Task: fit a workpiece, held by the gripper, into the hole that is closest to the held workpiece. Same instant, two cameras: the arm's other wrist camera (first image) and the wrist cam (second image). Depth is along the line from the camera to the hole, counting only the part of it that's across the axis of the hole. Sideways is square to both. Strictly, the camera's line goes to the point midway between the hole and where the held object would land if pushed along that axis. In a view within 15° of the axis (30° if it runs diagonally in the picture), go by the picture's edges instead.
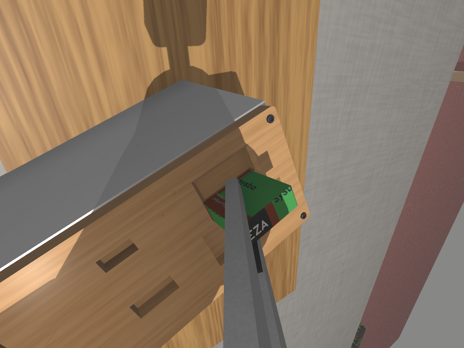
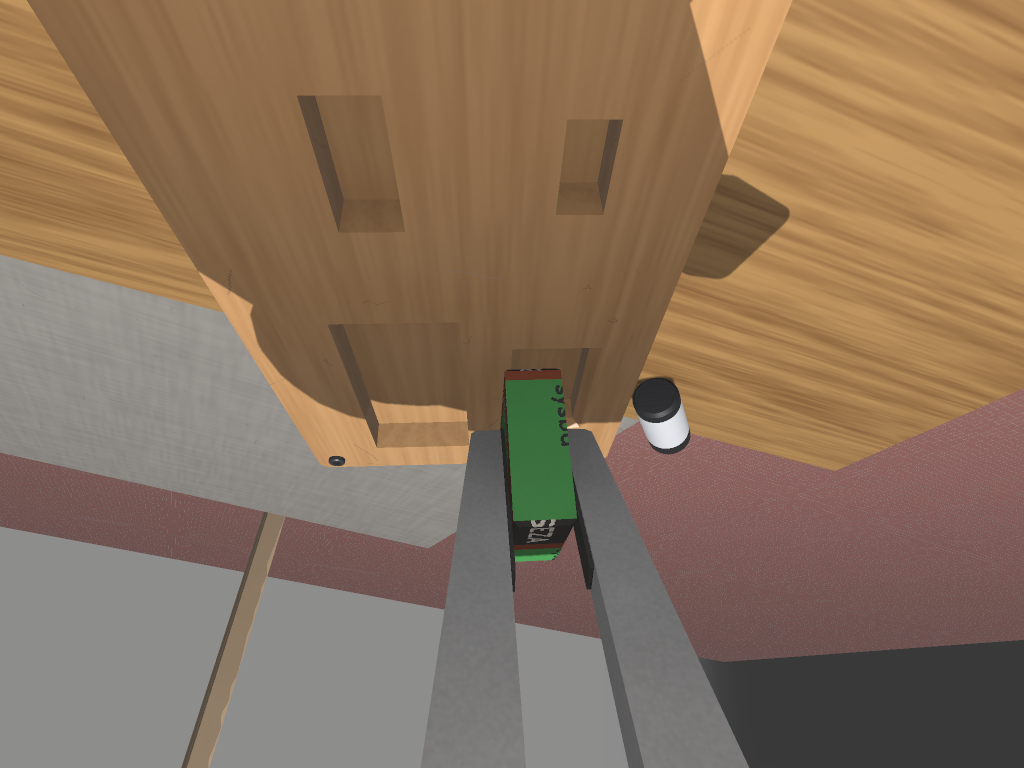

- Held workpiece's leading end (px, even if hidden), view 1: (230, 193)
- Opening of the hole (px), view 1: (228, 176)
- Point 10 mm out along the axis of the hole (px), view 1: (239, 182)
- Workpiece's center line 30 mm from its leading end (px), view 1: (268, 215)
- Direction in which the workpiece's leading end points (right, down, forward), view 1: [-0.53, -0.23, 0.82]
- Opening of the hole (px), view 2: (549, 393)
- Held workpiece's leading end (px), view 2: (527, 400)
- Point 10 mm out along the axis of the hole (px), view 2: (553, 431)
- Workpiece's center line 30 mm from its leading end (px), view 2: (537, 536)
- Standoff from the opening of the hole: 4.6 mm
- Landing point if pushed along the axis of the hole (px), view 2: (526, 382)
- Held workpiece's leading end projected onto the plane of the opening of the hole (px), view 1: (225, 190)
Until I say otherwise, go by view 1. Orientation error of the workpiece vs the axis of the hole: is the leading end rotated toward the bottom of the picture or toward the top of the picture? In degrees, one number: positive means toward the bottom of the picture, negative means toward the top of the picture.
+2
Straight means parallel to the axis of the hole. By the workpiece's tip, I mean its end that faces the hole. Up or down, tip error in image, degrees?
Down 2°
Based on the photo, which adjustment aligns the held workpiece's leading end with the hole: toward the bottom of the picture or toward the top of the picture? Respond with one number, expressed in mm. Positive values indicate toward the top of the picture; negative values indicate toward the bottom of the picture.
+7.1
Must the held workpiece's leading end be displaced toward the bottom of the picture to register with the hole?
No
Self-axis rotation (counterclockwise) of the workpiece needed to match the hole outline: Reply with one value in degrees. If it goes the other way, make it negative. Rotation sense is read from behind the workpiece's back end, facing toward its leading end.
+1
